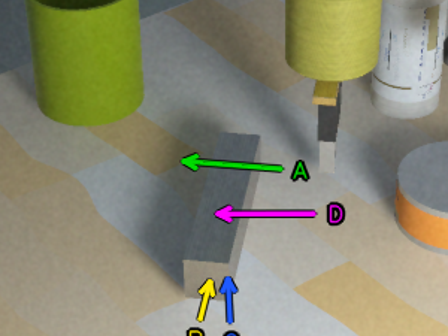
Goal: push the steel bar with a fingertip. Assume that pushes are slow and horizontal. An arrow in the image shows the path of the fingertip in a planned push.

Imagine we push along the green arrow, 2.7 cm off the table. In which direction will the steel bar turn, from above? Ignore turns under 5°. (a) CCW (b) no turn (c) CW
a
